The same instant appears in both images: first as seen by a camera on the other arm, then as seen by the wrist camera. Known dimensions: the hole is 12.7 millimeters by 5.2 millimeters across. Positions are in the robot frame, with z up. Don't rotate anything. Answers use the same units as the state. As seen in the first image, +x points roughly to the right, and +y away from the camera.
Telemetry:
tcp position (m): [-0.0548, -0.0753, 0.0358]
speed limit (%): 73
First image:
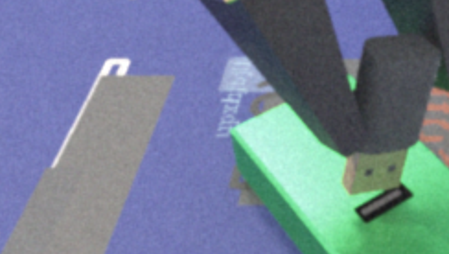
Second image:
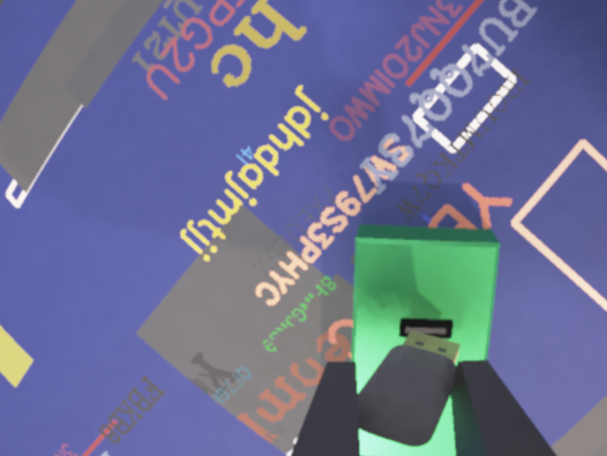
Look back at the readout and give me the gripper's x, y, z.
[-0.0548, -0.0753, 0.0358]
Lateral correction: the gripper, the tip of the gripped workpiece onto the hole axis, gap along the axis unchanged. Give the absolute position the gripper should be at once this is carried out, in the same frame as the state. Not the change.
[-0.0520, -0.0757, 0.0358]
